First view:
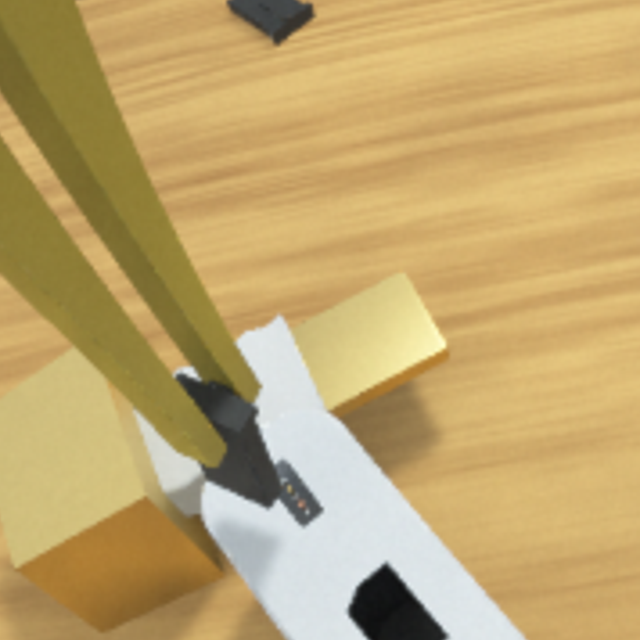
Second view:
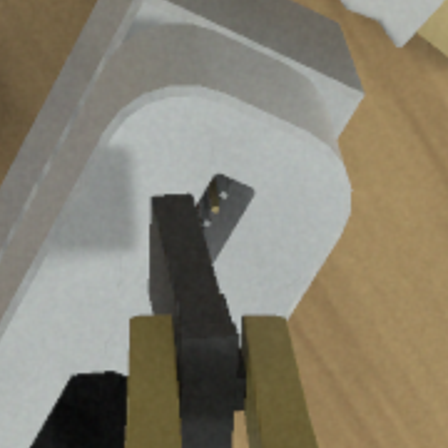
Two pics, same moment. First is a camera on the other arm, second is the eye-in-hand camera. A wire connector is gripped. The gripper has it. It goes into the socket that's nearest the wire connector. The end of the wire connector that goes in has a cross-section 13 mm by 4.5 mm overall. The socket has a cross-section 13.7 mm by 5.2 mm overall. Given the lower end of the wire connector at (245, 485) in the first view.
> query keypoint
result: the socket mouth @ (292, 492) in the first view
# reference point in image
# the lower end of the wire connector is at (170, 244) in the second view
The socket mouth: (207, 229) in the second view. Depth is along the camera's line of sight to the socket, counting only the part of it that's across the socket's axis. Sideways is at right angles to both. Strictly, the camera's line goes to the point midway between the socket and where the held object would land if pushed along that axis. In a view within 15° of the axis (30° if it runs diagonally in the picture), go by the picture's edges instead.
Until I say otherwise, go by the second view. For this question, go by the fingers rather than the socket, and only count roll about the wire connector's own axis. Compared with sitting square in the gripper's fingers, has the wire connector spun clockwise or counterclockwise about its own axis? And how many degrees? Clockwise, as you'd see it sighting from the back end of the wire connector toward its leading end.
0 degrees

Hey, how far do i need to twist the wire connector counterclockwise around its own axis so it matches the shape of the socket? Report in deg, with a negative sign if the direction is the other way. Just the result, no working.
-26

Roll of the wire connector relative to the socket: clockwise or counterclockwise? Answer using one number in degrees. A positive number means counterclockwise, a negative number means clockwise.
26

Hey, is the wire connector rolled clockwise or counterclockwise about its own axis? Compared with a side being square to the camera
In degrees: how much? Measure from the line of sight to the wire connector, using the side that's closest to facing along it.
13 degrees clockwise

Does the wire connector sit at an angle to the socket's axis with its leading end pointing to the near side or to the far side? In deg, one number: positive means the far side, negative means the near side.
-6

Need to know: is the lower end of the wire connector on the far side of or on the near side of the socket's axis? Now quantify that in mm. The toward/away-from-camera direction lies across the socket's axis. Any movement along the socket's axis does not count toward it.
3.7 mm to the near side

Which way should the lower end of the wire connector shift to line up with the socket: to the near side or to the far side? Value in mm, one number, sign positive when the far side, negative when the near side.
3.7

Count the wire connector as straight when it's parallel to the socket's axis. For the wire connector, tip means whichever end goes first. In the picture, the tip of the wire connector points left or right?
left

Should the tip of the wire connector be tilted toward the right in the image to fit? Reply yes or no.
yes

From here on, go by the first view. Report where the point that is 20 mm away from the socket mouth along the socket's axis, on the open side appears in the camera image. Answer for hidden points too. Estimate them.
(251, 437)

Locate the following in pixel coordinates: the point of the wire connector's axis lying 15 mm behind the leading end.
(223, 437)

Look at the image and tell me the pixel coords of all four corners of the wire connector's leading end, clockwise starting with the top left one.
(220, 459), (284, 489), (270, 511), (206, 481)

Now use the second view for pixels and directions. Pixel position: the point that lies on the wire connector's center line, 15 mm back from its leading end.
(191, 331)

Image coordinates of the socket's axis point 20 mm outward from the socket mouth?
(218, 324)

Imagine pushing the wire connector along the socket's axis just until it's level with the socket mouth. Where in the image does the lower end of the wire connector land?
(167, 203)

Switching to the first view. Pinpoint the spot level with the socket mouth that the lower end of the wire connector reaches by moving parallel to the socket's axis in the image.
(264, 509)
